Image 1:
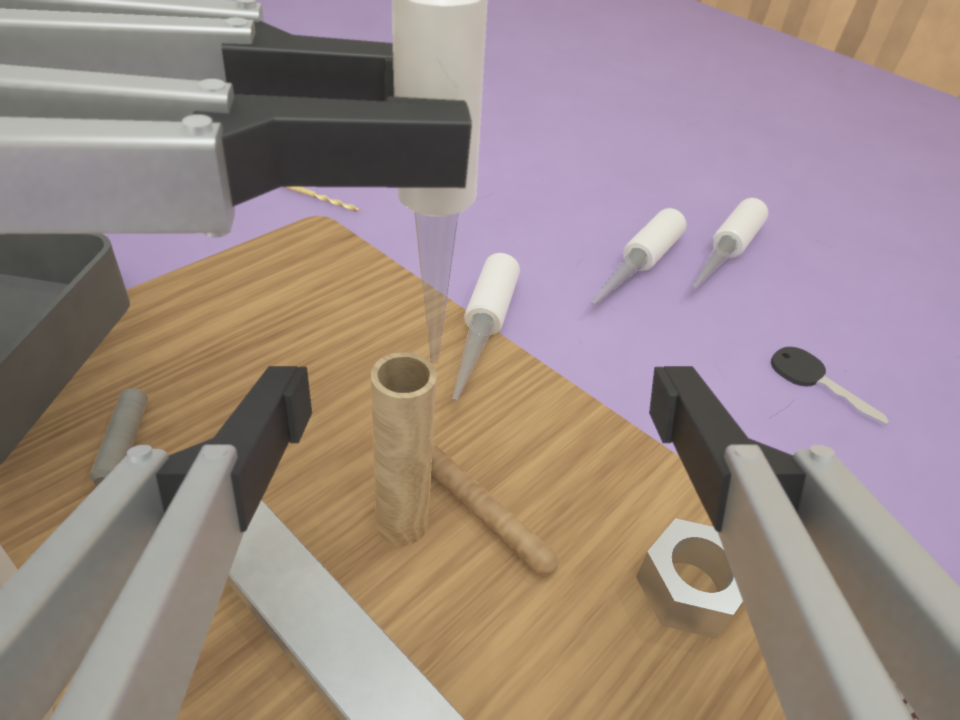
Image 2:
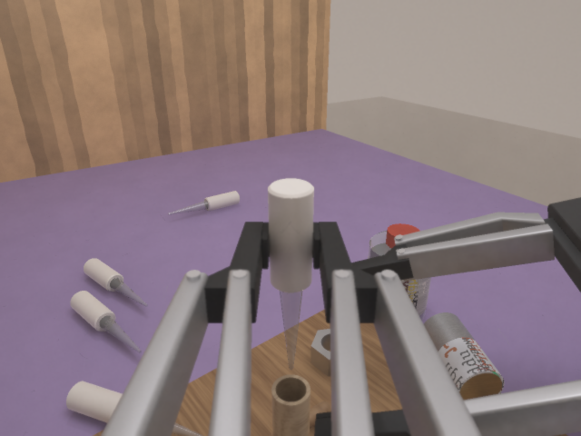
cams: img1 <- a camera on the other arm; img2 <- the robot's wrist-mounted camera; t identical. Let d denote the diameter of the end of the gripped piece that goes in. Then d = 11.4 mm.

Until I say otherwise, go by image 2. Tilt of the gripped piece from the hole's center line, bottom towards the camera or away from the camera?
away
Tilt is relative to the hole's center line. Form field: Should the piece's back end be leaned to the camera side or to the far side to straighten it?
The back end should be leaned 2° to the far side.
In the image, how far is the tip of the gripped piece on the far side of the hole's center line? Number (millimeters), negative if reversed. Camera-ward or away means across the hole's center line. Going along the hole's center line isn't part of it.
8.7
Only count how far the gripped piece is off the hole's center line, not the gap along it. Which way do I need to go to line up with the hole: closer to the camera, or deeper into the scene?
Closer to the camera.
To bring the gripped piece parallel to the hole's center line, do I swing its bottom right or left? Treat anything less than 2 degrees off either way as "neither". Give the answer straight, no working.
neither
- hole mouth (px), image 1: (403, 374)
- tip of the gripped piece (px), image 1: (434, 361)
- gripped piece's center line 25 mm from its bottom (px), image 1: (435, 292)
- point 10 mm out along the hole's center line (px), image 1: (404, 349)
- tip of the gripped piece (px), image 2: (291, 368)
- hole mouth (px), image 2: (291, 389)
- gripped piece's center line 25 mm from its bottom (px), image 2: (291, 330)
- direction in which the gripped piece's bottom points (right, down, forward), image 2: [0.00, 0.89, 0.46]
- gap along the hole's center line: 5.1 mm
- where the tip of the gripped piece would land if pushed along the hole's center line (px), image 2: (291, 375)
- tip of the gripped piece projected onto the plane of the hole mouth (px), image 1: (433, 374)
